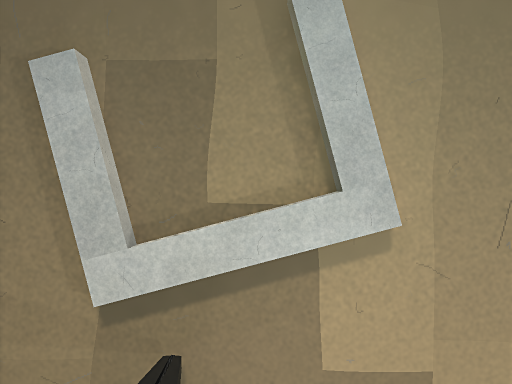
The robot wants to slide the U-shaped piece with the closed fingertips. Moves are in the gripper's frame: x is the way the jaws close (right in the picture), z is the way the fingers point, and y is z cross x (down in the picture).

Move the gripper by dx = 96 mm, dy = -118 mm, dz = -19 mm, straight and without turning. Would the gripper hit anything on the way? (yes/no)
no
